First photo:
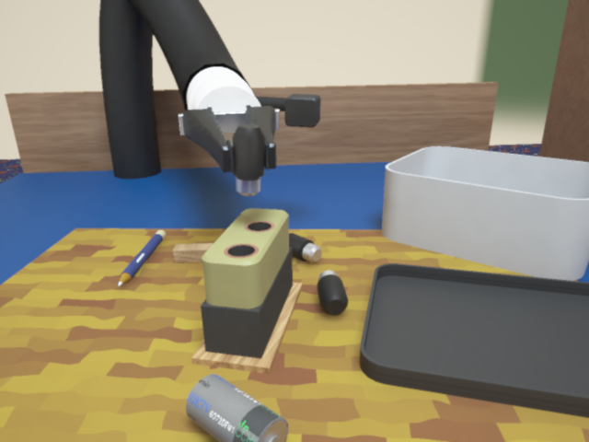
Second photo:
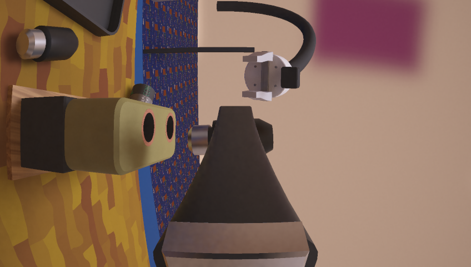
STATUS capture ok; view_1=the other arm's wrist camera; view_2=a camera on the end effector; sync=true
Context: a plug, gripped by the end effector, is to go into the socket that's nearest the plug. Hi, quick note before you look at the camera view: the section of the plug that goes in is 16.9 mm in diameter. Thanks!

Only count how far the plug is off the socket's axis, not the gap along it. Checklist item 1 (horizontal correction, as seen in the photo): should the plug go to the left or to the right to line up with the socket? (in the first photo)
Right
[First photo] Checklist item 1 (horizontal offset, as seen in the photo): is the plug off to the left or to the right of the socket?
Left
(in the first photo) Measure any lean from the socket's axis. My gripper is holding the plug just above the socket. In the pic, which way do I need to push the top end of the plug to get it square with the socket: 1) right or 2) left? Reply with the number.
2
